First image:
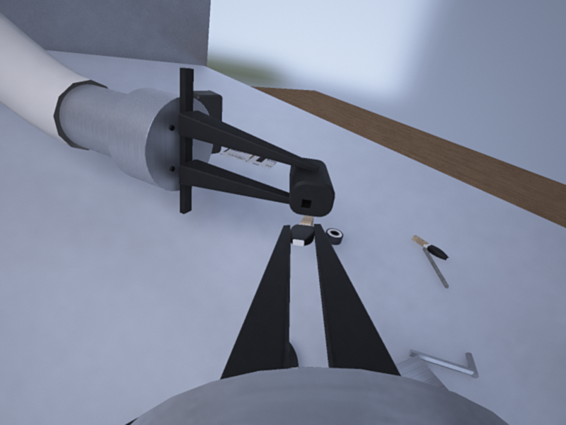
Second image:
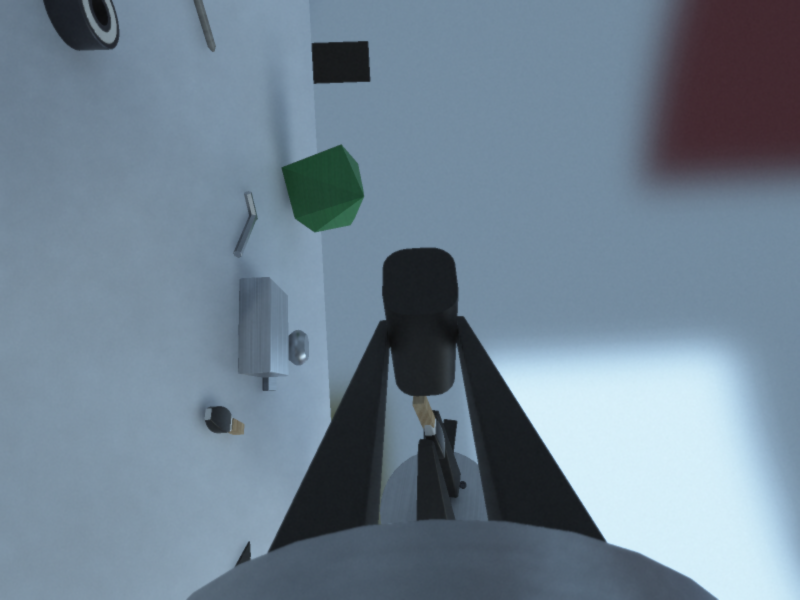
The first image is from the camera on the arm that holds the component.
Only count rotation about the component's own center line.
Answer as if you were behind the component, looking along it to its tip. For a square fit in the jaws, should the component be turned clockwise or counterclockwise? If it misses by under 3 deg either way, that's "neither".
Counterclockwise
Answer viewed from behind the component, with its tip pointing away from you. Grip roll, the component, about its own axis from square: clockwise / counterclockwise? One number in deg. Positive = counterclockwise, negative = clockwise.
-7.8
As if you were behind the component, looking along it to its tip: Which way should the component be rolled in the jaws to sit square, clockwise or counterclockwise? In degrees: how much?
7.8 deg counterclockwise
